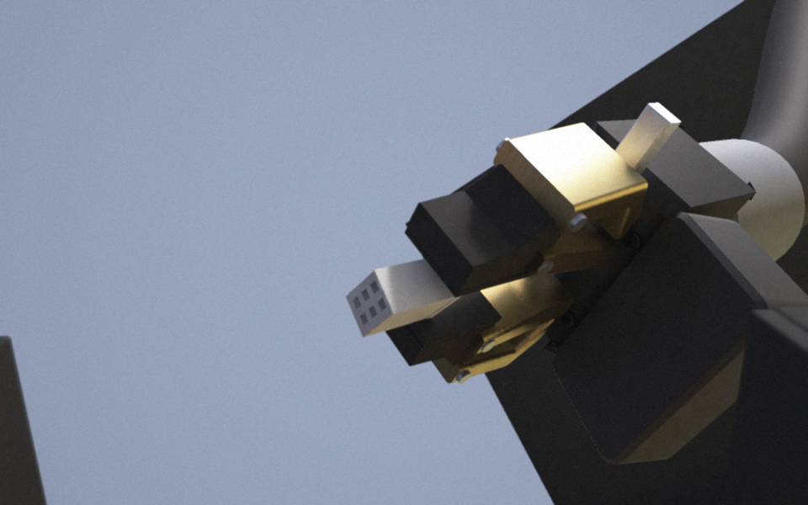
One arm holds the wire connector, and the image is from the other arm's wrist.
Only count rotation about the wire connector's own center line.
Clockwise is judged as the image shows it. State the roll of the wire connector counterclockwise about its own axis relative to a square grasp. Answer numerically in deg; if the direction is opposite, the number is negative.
-17.2
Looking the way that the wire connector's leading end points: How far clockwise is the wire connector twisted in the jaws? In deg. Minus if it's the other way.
-17.2
